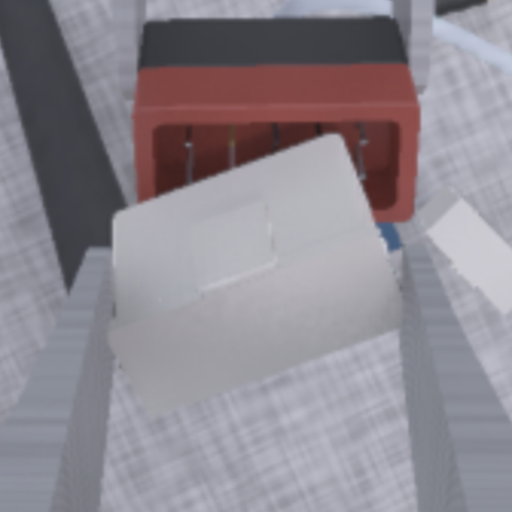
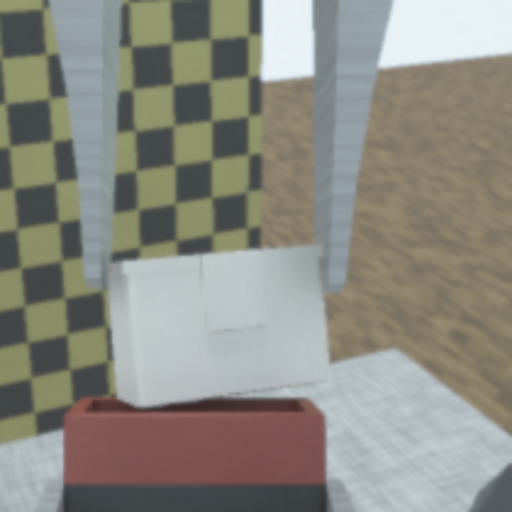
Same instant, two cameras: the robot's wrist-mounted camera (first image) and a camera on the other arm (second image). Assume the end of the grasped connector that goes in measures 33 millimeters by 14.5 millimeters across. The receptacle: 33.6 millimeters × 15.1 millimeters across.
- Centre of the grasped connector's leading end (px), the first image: [242, 211]
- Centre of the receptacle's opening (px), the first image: [276, 168]
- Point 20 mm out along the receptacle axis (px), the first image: [282, 269]
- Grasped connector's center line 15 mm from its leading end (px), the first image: [254, 286]
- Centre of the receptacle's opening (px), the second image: [195, 405]
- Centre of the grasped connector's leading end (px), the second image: [224, 390]
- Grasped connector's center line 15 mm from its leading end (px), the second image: [215, 298]
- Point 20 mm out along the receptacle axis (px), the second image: [195, 278]
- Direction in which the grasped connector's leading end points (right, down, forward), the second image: [0.09, 0.99, -0.05]
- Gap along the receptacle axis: 2 mm
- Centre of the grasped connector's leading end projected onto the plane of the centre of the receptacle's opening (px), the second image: [224, 400]
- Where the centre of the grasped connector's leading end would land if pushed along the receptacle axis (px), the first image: [242, 203]
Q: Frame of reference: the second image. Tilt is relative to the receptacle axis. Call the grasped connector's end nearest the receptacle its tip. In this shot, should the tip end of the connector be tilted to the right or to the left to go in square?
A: It should be tilted to the left.
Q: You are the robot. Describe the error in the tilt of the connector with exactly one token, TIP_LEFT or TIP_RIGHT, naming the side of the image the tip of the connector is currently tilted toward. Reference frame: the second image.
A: TIP_RIGHT
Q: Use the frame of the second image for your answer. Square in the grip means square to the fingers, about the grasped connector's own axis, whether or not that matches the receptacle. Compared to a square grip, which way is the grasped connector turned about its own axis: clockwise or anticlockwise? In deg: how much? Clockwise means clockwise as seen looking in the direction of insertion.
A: 20° anticlockwise
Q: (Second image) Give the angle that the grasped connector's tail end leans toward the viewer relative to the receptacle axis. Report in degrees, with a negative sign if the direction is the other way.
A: 1
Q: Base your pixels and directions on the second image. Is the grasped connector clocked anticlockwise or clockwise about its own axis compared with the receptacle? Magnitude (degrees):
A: 20° anticlockwise
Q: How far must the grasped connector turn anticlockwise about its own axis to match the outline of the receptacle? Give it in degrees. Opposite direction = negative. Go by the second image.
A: -20
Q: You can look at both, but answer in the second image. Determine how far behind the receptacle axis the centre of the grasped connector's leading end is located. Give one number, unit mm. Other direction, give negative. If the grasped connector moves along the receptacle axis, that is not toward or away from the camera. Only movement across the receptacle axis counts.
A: 6
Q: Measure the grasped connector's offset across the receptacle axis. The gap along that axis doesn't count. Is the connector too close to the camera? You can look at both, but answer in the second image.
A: No.
